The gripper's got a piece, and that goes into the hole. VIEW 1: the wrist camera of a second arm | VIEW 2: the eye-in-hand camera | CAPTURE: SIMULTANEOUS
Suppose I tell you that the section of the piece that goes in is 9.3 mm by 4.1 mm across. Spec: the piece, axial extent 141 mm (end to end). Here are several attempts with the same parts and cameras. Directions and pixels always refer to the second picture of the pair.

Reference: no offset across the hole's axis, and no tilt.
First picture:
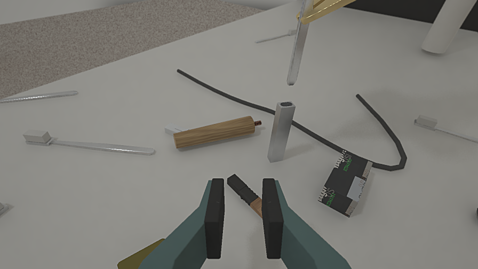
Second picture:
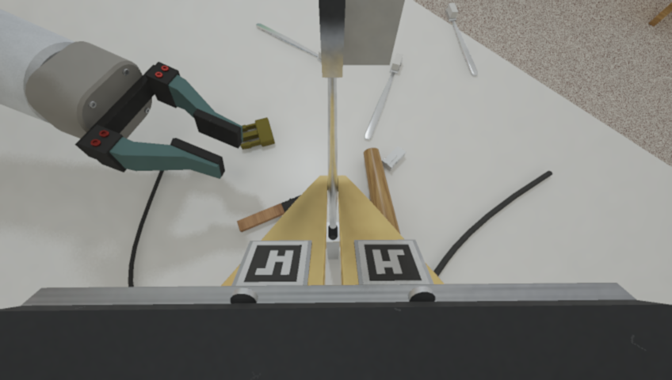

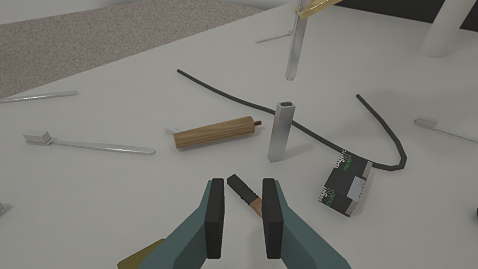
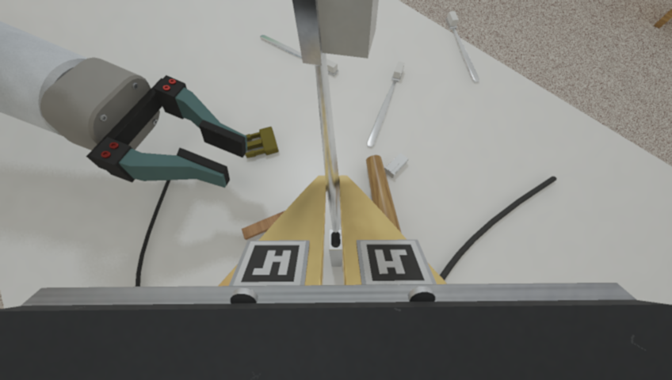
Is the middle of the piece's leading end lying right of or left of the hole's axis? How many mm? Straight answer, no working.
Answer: Right, 1.1 mm
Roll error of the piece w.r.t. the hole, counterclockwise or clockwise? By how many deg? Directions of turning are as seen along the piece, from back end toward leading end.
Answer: Clockwise, 13.9°
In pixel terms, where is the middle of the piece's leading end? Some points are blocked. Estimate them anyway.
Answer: (337, 227)
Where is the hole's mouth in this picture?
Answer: (335, 239)

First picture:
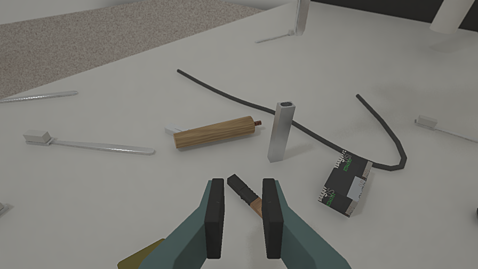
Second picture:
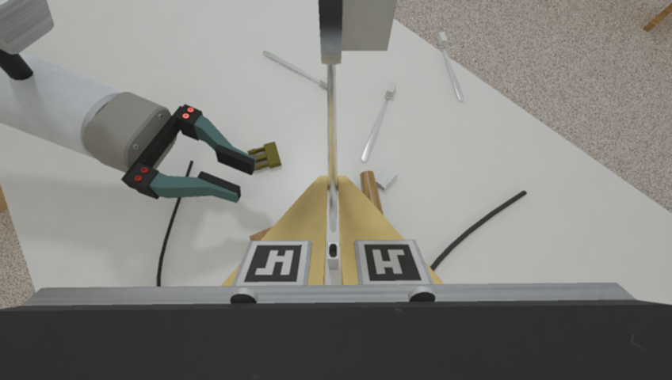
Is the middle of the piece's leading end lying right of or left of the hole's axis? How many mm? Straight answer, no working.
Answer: Right, 0.1 mm
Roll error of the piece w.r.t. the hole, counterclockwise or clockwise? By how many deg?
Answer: 0.0°
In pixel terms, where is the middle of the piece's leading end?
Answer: (333, 227)
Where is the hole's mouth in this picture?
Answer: (333, 250)
